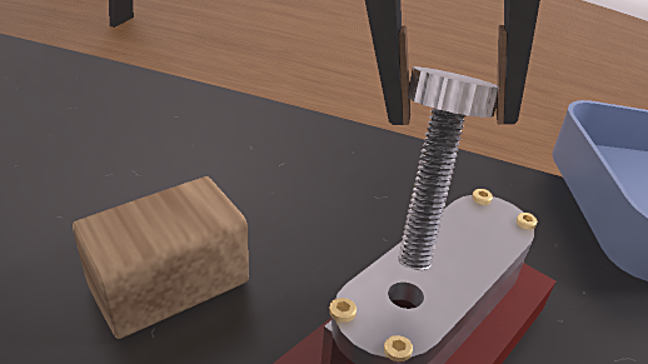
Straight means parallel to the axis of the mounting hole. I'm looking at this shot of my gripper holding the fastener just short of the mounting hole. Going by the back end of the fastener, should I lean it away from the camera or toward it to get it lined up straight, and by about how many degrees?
Toward the camera, 19°

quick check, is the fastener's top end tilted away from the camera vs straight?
yes

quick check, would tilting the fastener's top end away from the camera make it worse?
yes

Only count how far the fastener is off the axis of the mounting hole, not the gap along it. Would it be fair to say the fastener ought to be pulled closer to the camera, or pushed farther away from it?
pushed
